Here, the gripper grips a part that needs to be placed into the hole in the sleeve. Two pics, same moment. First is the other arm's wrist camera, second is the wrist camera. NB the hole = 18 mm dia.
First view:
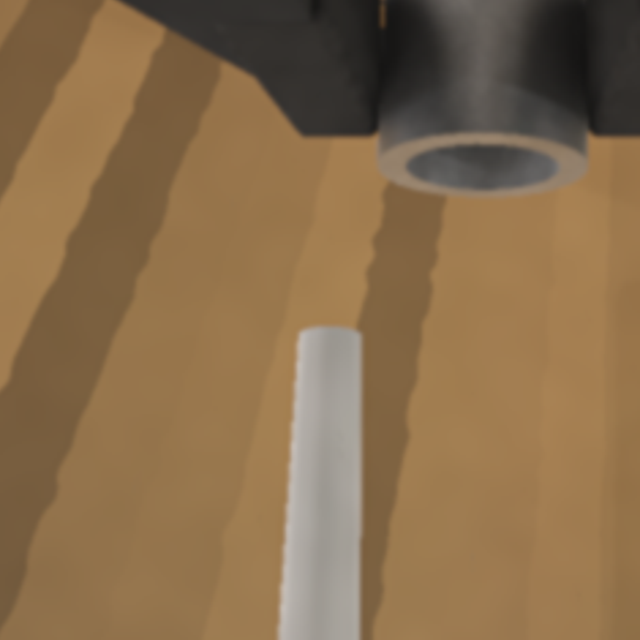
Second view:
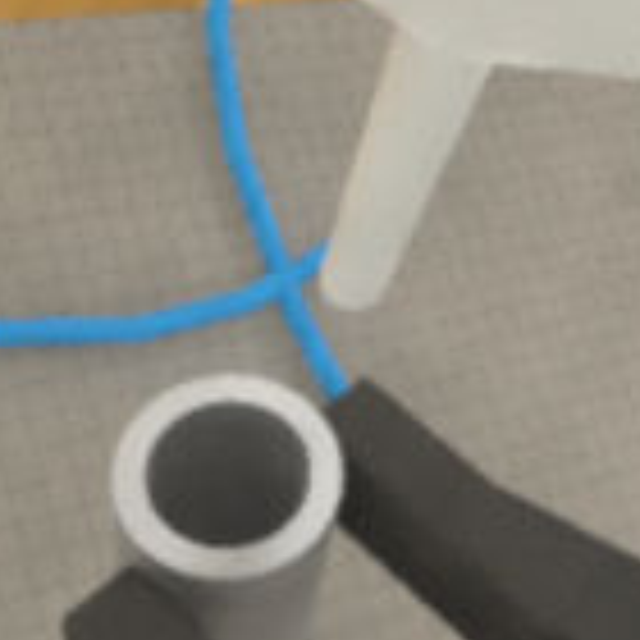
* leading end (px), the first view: (330, 335)
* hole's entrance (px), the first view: (482, 168)
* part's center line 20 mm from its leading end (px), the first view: (323, 519)
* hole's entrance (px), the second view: (229, 472)
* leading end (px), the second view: (351, 281)
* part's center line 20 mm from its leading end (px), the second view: (387, 190)
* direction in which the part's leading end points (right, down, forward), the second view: [-0.30, 0.51, 0.81]
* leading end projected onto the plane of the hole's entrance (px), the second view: (335, 374)
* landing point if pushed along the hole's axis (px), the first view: (338, 171)
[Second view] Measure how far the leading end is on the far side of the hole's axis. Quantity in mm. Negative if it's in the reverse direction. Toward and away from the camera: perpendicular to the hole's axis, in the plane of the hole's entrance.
14
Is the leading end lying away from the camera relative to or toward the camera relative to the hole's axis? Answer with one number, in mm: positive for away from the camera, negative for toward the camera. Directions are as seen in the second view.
14
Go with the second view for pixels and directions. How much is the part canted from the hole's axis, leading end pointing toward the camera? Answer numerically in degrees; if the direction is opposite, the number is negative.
-7
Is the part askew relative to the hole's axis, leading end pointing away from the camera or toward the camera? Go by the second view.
away
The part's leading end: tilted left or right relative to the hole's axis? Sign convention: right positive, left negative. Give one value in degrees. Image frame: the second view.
-5
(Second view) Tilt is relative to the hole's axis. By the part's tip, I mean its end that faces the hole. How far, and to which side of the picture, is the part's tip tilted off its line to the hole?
5° to the left
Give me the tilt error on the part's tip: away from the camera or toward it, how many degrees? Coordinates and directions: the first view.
Away from the camera, 9°
